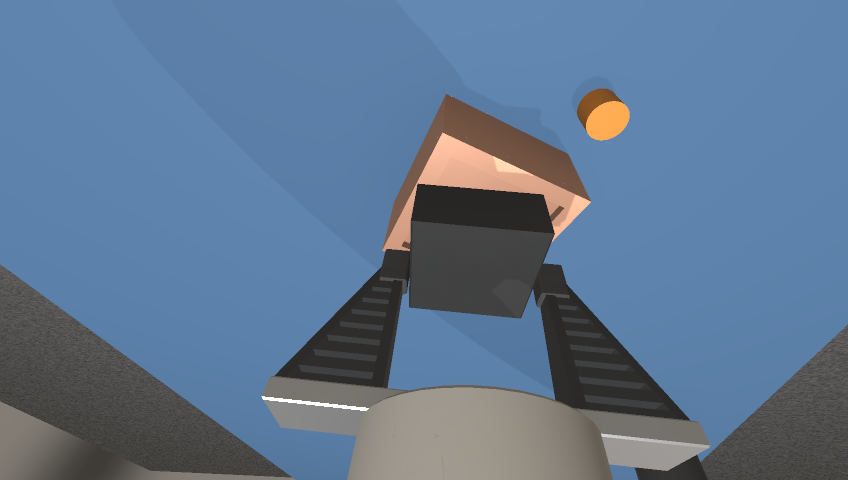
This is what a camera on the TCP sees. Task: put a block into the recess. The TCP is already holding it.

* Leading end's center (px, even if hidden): (471, 234)
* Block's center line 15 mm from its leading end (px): (472, 260)
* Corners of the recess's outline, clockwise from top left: (451, 156), (564, 207), (496, 281), (401, 246)
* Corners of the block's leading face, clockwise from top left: (419, 184), (540, 194), (513, 275), (416, 266)
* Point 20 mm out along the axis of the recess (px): (479, 262)
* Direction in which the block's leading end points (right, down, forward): [0.09, -0.67, 0.74]
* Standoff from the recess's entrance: 1.5 mm
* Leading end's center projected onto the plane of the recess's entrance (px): (471, 232)
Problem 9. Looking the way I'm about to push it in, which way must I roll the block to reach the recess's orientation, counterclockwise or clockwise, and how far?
Clockwise, 21°.
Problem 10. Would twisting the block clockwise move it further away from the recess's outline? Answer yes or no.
No
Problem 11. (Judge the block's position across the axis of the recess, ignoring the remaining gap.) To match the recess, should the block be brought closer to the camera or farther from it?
Closer
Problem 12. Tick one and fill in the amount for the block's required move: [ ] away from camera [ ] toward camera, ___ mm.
Toward camera, 1.9 mm
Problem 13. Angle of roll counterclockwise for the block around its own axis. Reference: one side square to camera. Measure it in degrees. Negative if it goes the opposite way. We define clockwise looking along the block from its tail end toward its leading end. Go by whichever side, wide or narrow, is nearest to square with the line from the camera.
-9
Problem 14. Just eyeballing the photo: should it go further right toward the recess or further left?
It should go further right.
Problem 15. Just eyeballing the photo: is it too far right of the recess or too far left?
It's too far left.
